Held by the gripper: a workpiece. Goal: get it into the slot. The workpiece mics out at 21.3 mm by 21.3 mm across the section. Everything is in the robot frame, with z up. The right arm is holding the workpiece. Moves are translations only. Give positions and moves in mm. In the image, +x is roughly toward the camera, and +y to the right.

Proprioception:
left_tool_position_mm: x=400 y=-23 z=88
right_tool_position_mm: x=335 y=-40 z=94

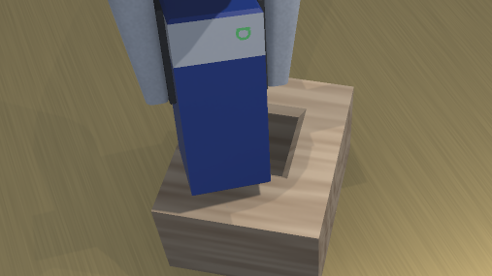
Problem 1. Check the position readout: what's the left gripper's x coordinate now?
400 mm
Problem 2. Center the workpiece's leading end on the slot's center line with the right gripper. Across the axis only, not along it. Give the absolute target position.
x=322 y=-32 z=94
